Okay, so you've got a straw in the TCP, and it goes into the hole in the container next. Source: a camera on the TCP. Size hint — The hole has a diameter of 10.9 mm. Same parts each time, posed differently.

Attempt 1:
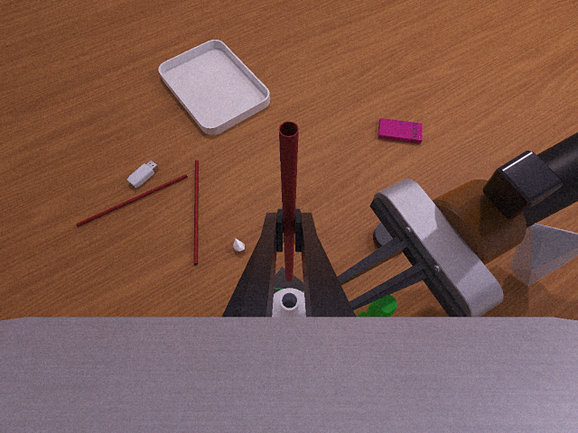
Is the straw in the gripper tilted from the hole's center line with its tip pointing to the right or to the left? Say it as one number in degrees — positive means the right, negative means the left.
0
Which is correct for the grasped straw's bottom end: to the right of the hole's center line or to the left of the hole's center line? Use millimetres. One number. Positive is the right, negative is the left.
-0.2
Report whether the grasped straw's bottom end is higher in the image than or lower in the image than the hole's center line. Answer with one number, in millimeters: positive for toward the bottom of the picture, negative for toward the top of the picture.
-9.6
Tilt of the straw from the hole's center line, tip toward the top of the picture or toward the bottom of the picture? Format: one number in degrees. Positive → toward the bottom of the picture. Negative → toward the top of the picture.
0
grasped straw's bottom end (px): [289, 277]

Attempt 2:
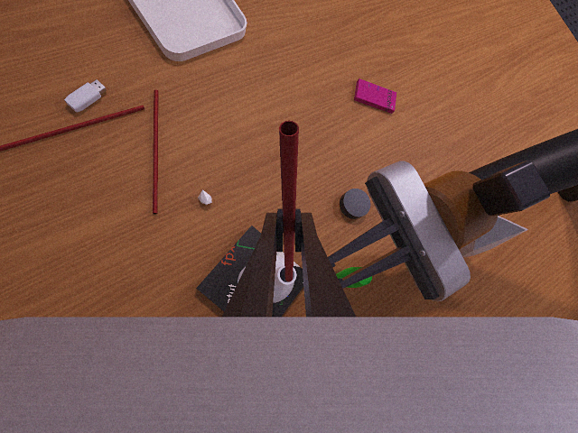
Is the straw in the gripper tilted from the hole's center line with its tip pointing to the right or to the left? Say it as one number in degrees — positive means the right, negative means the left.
15
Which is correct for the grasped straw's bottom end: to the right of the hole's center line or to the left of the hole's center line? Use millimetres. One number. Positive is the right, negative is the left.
-3.5
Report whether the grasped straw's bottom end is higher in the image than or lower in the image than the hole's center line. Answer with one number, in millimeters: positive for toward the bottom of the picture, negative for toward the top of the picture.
3.4
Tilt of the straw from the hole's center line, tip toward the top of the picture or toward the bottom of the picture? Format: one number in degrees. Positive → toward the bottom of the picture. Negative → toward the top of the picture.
11
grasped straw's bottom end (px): [288, 278]

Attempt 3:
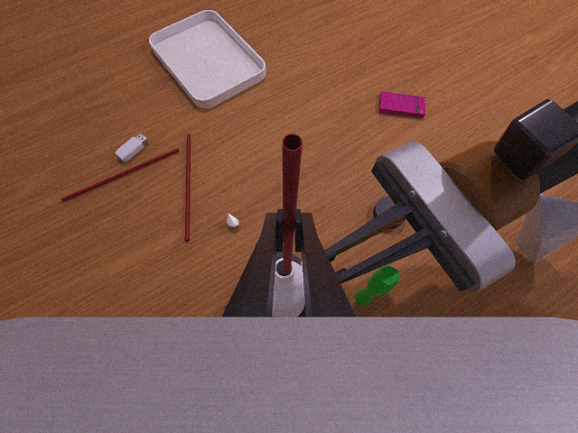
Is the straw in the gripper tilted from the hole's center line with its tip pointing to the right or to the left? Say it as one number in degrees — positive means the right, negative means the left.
-1
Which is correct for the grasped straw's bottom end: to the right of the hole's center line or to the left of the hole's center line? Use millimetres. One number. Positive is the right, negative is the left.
1.9
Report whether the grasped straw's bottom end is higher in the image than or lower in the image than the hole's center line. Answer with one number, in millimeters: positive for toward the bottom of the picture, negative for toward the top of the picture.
1.4
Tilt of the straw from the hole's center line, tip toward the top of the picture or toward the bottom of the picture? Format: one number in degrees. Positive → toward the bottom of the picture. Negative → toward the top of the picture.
-2
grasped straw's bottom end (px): [287, 269]

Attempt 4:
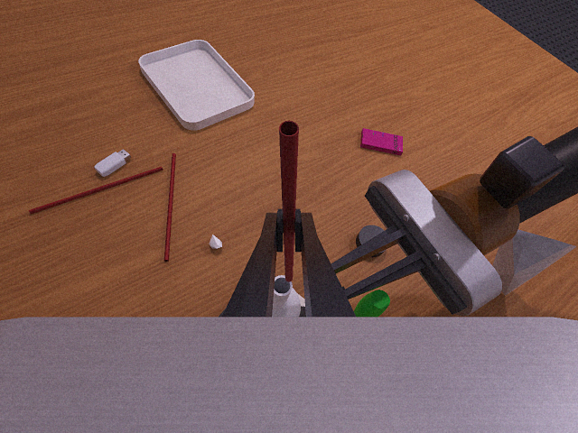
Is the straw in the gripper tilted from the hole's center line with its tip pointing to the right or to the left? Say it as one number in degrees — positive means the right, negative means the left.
5
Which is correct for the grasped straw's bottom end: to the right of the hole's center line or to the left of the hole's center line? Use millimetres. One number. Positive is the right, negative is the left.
2.9
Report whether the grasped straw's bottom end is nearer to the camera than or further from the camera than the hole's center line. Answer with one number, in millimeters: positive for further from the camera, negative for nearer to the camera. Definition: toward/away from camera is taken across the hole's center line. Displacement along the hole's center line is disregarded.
6.1
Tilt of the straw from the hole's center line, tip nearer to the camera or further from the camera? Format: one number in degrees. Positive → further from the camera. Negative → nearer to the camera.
7
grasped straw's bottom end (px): [288, 278]

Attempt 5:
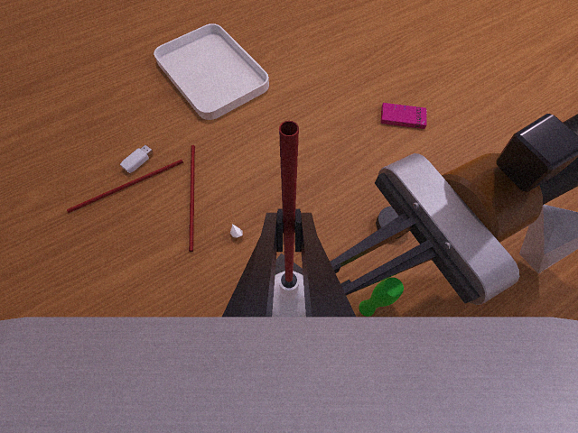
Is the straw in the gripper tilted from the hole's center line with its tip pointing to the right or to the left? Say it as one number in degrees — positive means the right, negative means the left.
0
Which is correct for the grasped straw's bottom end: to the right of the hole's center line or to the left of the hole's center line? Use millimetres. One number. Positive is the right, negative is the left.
0.0
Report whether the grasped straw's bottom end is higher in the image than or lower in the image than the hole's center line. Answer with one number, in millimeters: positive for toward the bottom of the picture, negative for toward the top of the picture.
0.0
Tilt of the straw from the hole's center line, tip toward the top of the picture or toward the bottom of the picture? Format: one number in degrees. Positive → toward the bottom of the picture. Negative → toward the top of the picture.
0
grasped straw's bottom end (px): [288, 278]

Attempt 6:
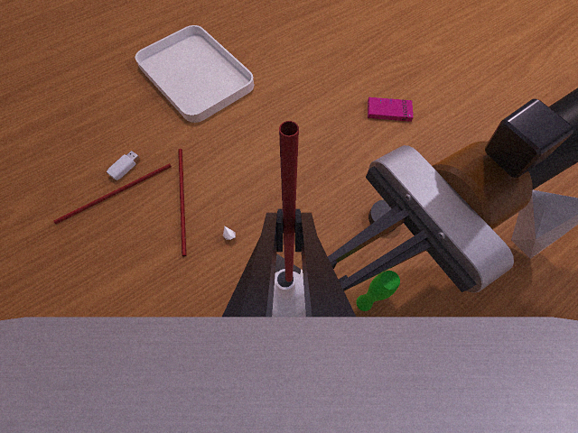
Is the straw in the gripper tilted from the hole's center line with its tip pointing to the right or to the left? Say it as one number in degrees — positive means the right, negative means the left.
0
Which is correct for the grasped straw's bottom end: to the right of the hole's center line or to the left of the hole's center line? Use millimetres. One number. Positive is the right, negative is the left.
2.4
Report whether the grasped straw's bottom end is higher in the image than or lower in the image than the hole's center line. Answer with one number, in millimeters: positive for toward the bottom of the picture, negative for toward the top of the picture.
-0.1
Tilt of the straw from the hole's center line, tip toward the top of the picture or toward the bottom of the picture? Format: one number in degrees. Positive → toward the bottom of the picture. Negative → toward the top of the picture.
0
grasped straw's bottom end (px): [288, 278]

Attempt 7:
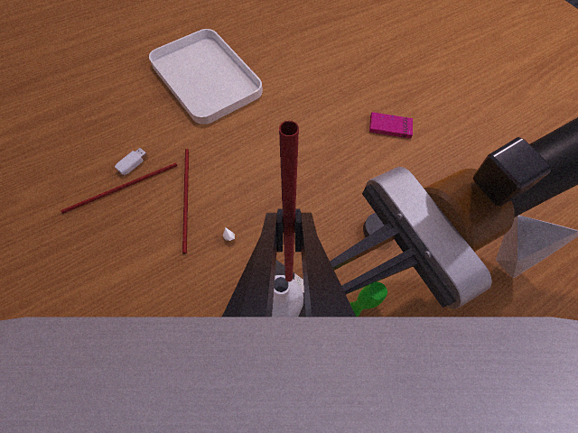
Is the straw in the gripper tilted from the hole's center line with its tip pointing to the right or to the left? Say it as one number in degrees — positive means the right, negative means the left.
2
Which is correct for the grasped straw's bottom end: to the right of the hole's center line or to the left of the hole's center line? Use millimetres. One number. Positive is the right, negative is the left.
4.9
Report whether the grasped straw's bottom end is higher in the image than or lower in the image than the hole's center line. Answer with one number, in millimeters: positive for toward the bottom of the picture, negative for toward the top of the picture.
0.7
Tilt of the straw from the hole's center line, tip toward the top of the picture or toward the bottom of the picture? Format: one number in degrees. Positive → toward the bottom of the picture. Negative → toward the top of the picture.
0
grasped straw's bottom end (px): [288, 278]

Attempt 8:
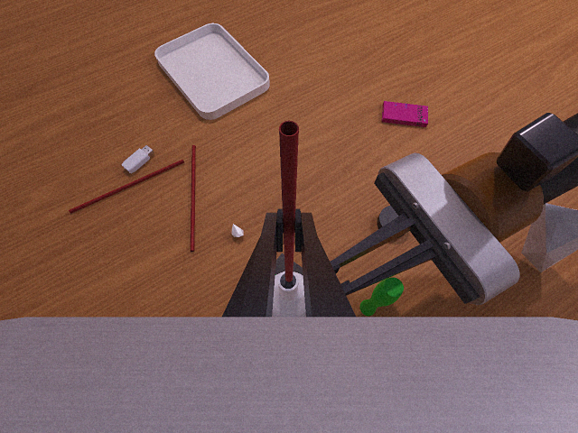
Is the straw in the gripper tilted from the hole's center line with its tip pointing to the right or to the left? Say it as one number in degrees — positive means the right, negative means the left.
-1
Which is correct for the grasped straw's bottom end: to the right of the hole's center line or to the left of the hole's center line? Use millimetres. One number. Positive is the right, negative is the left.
0.6
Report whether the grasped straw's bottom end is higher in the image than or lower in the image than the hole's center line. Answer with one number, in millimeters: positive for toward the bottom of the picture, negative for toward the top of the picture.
-0.4
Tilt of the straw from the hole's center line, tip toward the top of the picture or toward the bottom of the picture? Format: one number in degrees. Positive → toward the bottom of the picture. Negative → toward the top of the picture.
0
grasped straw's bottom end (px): [288, 278]
